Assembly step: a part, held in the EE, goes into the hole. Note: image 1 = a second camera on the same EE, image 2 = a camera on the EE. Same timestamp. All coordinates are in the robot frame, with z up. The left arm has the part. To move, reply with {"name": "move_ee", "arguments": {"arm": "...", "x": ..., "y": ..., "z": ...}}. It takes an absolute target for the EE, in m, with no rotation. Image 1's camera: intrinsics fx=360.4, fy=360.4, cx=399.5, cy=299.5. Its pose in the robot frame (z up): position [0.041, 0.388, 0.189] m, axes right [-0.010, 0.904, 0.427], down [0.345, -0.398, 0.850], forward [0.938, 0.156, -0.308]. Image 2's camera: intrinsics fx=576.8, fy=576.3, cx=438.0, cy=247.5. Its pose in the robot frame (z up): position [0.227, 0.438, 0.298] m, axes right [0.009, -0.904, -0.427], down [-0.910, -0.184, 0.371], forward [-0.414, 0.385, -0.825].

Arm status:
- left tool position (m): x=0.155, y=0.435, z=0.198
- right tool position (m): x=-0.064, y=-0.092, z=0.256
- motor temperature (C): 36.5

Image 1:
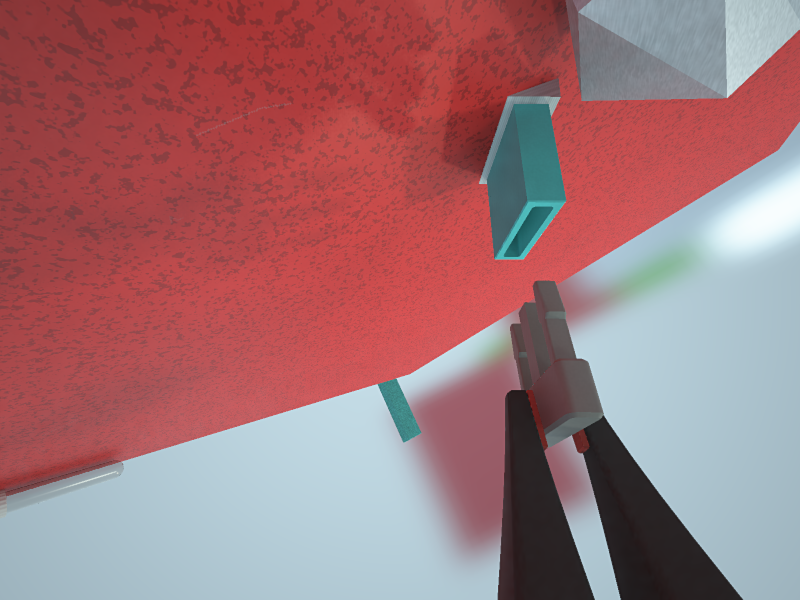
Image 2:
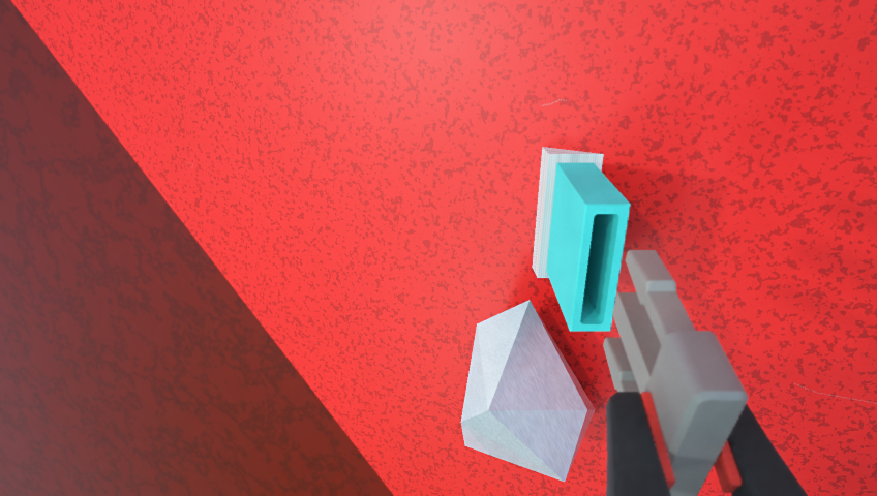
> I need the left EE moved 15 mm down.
{"name": "move_ee", "arguments": {"arm": "left", "x": 0.155, "y": 0.435, "z": 0.183}}

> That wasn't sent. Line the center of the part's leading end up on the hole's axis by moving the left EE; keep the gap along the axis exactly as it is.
{"name": "move_ee", "arguments": {"arm": "left", "x": 0.150, "y": 0.435, "z": 0.198}}
